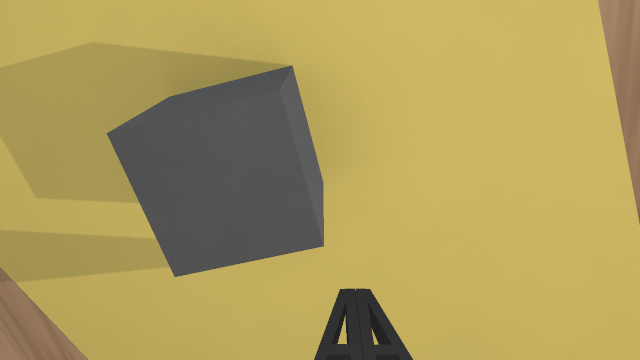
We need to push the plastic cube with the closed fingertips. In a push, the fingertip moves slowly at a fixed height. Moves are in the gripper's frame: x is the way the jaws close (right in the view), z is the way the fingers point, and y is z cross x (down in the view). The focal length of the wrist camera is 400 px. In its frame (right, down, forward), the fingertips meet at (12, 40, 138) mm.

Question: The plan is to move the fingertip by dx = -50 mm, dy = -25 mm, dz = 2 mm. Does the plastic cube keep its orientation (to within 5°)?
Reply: No
